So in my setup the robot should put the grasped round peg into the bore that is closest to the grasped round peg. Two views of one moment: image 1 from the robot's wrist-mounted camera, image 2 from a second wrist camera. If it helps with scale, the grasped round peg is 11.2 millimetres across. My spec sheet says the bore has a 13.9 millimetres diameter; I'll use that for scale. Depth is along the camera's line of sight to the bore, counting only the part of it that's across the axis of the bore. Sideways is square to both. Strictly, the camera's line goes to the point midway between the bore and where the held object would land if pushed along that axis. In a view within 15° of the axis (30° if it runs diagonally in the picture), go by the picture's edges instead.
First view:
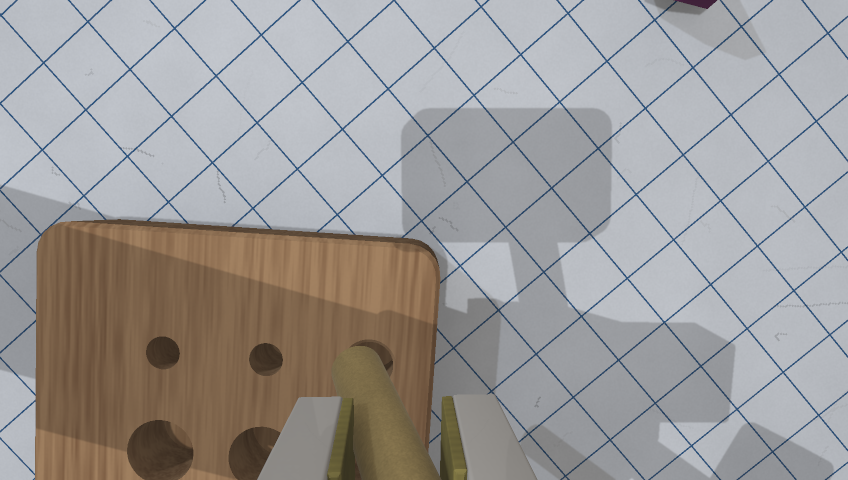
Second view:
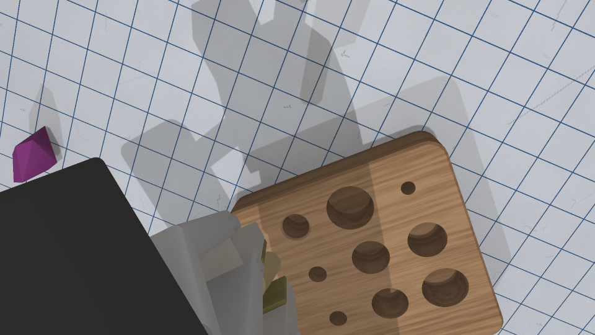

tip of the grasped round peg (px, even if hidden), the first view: (355, 366)
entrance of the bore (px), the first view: (368, 366)
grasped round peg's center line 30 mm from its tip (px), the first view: (390, 455)
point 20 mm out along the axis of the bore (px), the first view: (359, 393)
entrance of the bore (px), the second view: (295, 227)
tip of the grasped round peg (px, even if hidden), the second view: (268, 263)
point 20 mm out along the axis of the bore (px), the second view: (291, 246)
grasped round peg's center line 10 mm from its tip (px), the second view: (265, 267)
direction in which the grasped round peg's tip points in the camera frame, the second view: [0.09, 0.06, 0.99]
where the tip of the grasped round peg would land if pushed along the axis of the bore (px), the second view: (277, 233)
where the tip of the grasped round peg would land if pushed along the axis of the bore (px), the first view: (370, 331)
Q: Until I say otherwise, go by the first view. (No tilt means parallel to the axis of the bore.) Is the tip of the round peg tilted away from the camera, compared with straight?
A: No
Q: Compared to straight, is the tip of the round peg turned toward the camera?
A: Yes
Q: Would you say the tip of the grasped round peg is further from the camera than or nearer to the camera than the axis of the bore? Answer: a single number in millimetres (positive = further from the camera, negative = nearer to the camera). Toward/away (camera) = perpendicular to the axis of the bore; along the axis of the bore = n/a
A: -9.8
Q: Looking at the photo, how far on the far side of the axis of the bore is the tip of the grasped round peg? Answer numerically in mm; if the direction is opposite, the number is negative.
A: -9.8
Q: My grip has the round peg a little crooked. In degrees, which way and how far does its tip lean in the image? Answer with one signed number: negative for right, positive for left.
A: 22°
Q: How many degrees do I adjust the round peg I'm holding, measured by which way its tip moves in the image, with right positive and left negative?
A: 22°
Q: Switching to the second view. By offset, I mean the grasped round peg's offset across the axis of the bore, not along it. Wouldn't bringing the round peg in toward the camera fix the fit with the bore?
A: Yes
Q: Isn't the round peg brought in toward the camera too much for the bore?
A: No
